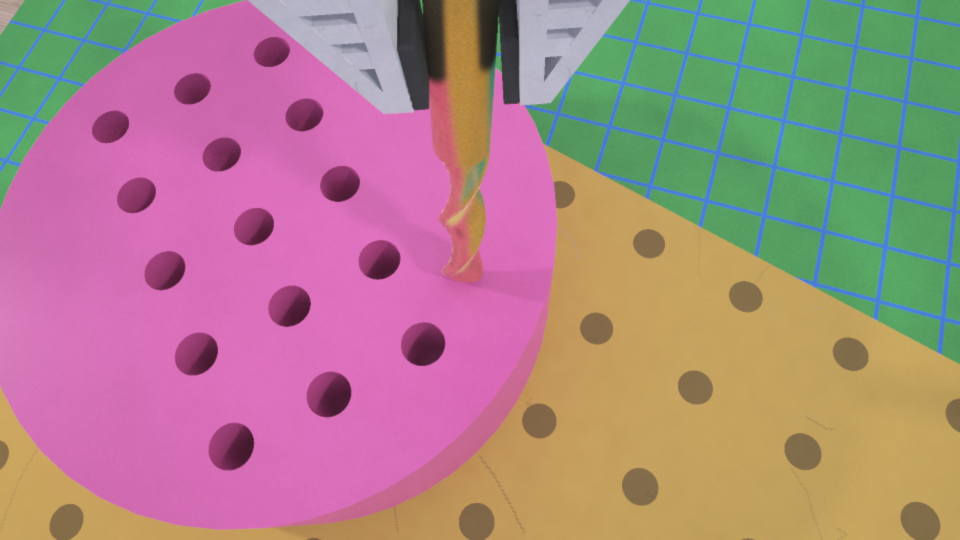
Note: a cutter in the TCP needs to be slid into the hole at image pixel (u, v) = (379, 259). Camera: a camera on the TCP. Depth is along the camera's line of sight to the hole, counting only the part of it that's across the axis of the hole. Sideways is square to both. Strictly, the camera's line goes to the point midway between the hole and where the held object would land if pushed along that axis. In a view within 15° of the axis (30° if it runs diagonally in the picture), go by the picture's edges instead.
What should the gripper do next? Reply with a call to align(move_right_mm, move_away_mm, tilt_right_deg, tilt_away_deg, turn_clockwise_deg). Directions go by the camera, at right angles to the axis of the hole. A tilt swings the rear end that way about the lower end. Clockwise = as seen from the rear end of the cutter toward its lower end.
align(-18.6, 13.7, -7, -3, 0)
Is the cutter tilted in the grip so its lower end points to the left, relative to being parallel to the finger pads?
Yes
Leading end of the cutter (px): (462, 273)
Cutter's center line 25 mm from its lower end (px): (461, 226)
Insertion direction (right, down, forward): [0.06, 0.35, 0.94]
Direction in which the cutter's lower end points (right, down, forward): [-0.02, 0.43, 0.90]
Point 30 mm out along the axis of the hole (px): (351, 211)
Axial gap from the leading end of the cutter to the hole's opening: 2.0 mm
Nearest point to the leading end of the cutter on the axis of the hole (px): (377, 256)
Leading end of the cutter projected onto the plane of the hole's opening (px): (462, 276)
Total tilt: 7 deg
